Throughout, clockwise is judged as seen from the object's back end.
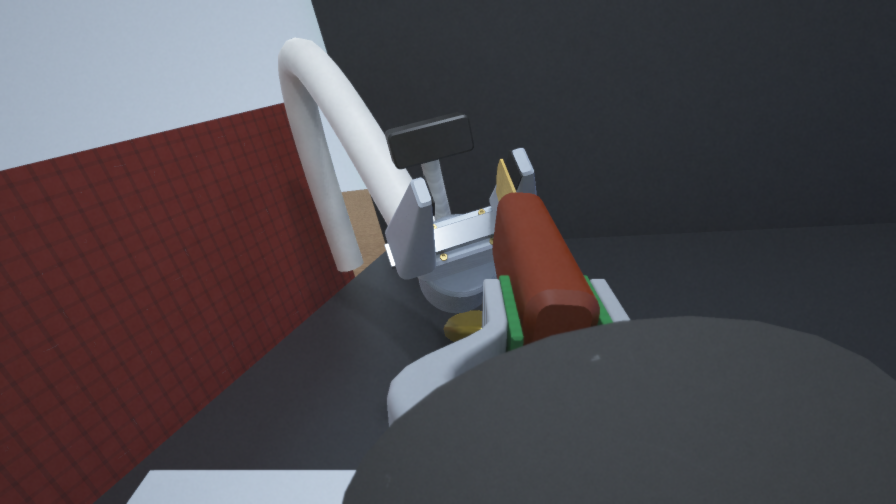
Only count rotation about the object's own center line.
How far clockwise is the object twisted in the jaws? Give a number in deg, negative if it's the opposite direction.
4
